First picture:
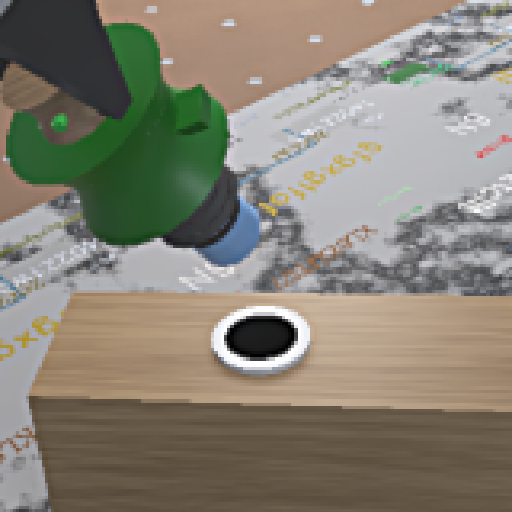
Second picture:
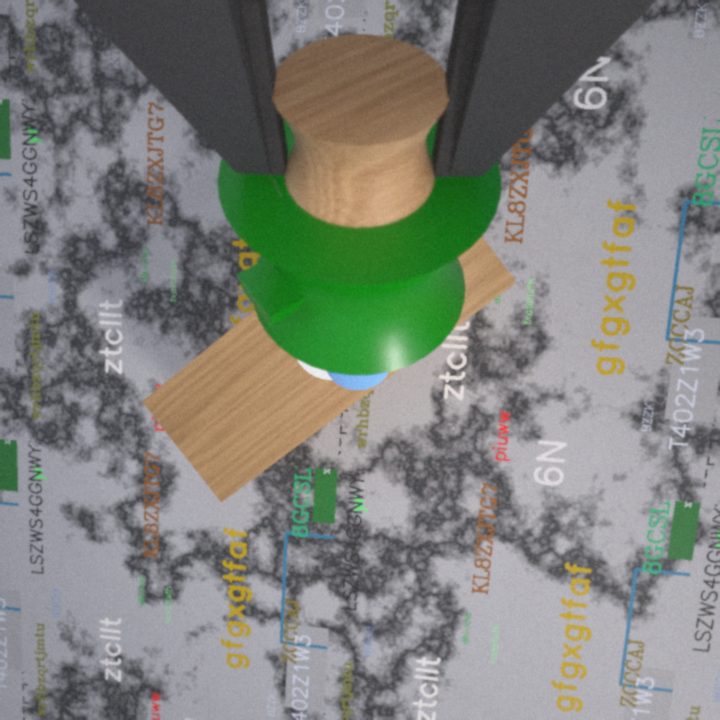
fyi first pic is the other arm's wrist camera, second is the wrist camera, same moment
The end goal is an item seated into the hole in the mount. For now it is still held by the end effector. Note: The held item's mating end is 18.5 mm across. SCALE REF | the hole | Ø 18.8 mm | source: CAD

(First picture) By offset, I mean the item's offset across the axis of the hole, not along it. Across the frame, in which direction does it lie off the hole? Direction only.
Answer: left

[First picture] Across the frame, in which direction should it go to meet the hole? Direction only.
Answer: right

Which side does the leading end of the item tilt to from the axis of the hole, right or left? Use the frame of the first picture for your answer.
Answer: Right

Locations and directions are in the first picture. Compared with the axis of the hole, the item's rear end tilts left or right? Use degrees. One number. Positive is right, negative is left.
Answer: -28.5

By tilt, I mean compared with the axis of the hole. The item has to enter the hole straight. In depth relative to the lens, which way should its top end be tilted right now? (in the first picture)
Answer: Away from the lens

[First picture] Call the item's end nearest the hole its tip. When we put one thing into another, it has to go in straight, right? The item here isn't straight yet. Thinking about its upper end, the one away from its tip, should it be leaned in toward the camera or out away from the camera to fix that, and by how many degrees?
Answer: Out away from the camera, 20.6 degrees.

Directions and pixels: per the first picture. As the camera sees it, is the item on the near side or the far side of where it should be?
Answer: the far side

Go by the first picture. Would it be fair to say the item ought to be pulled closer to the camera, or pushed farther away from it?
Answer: pulled
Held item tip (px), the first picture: (233, 237)
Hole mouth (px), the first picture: (261, 336)
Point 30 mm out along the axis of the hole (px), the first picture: (251, 240)
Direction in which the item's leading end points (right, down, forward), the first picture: [0.56, 0.57, 0.60]
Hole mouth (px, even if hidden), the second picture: (330, 340)
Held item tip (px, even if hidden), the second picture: (357, 361)
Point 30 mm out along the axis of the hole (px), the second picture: (313, 348)
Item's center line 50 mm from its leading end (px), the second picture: (359, 236)
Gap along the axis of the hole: 24 mm
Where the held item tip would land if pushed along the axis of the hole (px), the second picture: (365, 352)
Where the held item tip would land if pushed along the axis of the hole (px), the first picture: (241, 312)

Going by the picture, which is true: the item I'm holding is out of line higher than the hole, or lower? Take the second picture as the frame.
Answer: lower

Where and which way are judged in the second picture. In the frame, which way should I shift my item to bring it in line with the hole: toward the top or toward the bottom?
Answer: top

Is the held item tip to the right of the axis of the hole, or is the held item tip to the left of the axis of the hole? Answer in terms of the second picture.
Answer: Right

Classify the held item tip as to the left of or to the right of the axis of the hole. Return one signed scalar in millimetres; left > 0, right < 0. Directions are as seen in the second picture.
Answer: -11
